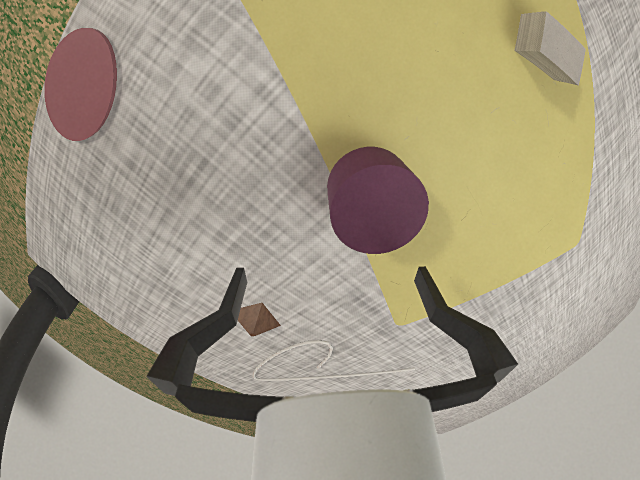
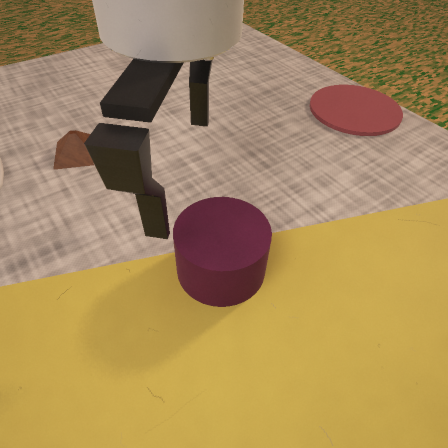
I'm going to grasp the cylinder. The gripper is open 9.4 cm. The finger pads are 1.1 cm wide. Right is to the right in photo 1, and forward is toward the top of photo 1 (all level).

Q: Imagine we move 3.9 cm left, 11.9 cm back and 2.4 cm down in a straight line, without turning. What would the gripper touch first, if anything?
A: Nothing
